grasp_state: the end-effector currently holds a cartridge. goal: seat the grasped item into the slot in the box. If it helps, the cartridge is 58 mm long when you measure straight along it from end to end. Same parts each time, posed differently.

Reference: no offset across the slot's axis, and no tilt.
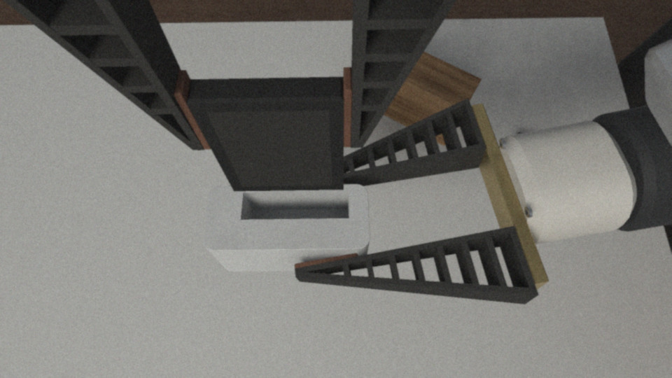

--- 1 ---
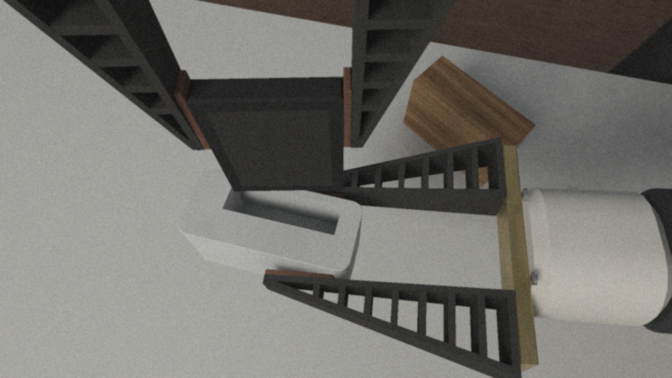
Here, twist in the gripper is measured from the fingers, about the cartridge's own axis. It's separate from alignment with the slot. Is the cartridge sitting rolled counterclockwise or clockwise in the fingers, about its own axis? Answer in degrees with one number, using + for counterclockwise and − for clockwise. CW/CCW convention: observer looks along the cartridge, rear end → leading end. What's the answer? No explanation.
0
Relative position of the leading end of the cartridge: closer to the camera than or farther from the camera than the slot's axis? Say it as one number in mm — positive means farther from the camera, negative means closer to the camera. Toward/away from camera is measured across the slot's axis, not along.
5.0
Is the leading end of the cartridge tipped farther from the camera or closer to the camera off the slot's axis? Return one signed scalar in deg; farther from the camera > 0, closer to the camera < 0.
2
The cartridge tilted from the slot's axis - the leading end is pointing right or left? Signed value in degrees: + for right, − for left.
1
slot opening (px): [282, 207]

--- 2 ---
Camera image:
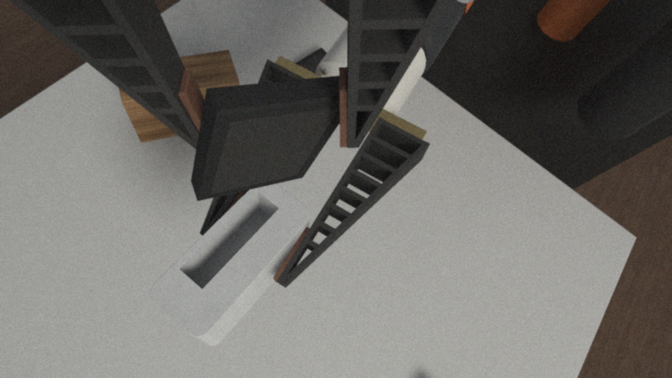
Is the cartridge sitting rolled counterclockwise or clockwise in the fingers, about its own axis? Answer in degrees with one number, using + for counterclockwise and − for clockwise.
23
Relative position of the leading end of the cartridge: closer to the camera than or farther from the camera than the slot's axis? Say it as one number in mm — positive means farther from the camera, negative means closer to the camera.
10.2
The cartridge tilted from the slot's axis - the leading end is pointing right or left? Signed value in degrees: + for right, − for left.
-15
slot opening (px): [231, 237]

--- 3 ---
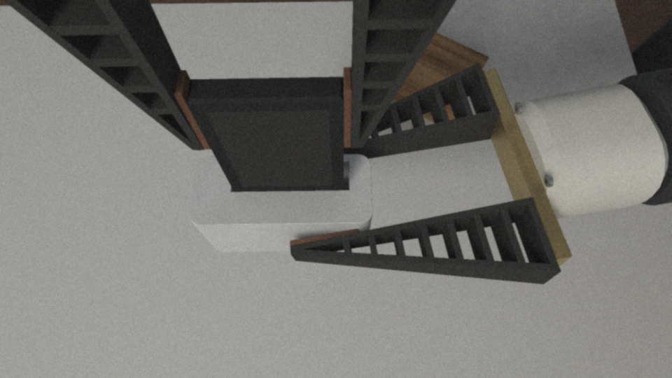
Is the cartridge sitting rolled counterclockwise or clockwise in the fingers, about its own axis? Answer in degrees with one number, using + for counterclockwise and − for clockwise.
0
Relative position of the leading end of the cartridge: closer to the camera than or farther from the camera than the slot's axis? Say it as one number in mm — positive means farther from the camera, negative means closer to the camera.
-3.8
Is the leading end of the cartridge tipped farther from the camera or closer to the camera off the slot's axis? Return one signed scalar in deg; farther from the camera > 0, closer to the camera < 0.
0
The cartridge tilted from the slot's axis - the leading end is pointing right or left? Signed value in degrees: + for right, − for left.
0
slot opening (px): [290, 176]

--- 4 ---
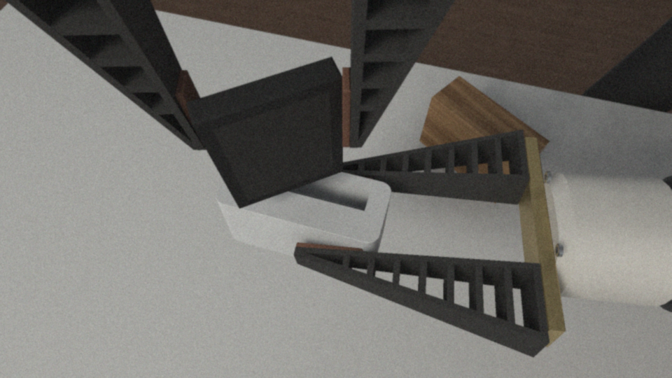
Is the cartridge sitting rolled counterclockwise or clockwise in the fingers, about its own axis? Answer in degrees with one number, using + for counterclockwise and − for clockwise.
21
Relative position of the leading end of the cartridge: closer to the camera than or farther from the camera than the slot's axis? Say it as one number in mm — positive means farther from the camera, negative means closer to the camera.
-6.7
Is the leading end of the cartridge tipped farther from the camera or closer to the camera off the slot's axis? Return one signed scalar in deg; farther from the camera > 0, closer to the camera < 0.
8
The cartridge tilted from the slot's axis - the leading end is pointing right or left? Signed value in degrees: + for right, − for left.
2
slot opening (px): [315, 184]

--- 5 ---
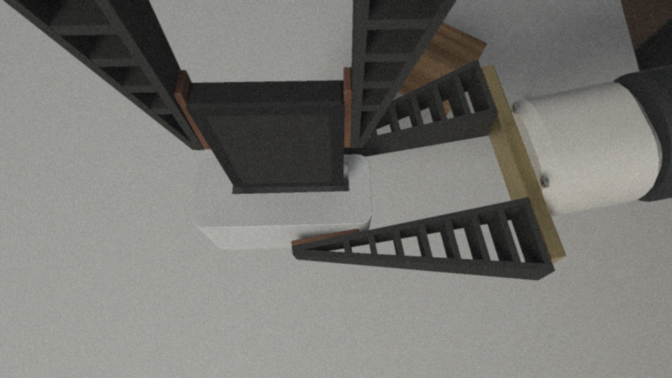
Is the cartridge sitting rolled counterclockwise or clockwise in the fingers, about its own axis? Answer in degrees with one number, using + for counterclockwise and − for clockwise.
0
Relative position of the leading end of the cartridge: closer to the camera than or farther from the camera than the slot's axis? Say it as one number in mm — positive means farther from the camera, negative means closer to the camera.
-2.3
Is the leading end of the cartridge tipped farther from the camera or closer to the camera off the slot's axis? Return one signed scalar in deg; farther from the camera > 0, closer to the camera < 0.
0
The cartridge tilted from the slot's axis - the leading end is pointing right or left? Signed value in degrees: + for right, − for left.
0
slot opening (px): [291, 177]

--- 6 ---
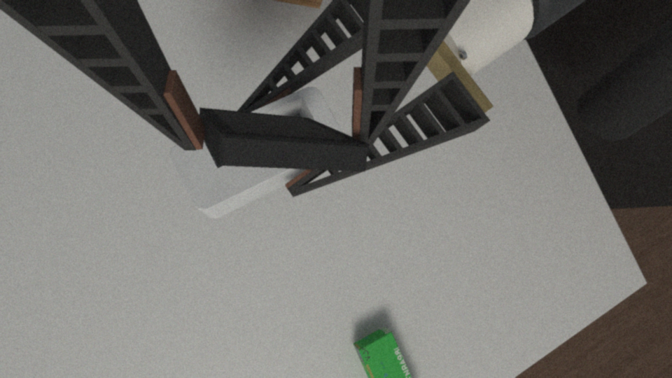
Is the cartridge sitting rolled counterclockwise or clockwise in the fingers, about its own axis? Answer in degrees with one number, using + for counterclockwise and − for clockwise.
-9
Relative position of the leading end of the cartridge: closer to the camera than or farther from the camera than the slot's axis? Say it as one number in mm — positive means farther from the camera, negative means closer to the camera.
-2.5
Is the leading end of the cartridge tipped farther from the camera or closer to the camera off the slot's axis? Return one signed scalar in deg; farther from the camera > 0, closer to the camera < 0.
29
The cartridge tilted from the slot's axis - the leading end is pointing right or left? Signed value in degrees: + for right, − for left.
-12
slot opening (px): [261, 131]

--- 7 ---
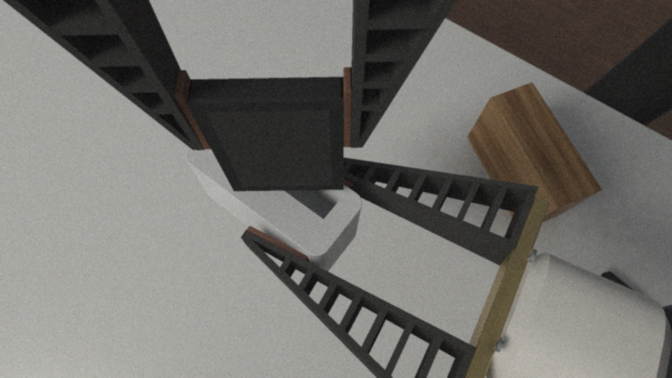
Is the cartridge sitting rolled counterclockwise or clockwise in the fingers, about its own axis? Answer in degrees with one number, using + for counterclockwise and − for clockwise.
0
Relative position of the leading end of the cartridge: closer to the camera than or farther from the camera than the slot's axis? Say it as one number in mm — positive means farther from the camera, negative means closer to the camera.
-4.6
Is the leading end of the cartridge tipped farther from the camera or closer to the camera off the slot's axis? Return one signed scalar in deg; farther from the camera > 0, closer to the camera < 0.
-1
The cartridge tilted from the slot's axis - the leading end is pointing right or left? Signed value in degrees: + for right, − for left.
2
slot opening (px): [286, 173]
